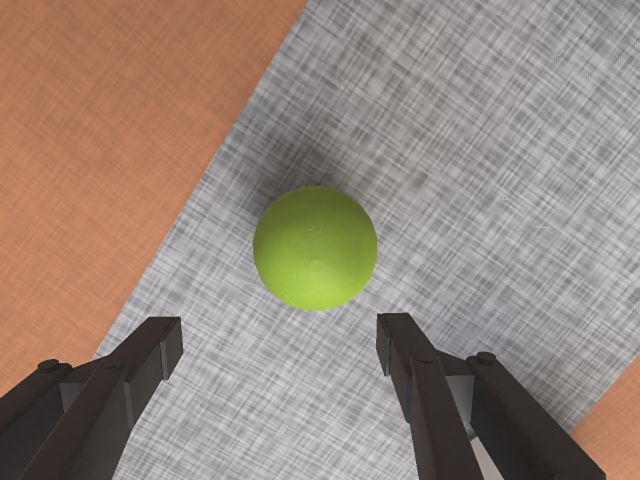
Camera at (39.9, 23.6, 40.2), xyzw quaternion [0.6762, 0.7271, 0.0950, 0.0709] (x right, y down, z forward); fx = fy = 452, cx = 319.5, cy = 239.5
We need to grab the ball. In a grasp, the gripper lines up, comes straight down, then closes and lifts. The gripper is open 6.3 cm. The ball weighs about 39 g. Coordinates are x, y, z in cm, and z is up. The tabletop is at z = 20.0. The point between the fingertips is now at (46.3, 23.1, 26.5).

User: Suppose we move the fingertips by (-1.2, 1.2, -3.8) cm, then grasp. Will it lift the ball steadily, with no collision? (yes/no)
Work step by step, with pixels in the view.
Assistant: Open fingertips: (238, 267) and (395, 265)
Their height above the table: 2.7 cm
Way in: clear.
The fingers overlap it by 2.3 cm from their tips.
Width at the pads: 4.8 cm
Once gripped, the pads press on it about 10° from head-on.
Weight: about 39 g
Center of mass: (315, 248), 0.7 cm horizontally from the middle of where it's gripped
The pads can hold that.
Answer: yes

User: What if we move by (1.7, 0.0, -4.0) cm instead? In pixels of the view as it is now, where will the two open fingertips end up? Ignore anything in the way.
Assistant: (207, 330) and (357, 328)

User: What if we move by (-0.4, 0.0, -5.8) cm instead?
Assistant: (217, 270) and (358, 268)
